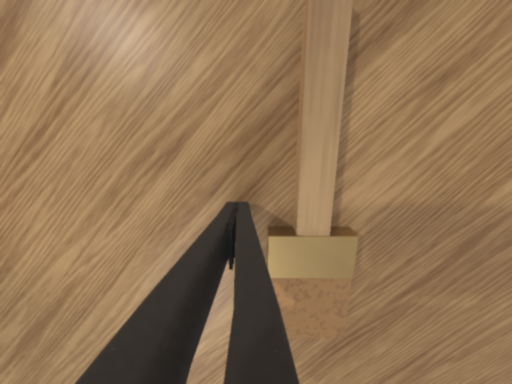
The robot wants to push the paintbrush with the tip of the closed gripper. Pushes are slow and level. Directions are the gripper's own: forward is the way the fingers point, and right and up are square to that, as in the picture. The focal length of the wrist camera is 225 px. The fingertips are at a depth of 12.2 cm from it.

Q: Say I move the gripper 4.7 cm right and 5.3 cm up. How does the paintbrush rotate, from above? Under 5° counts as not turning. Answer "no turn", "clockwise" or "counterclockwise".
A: clockwise
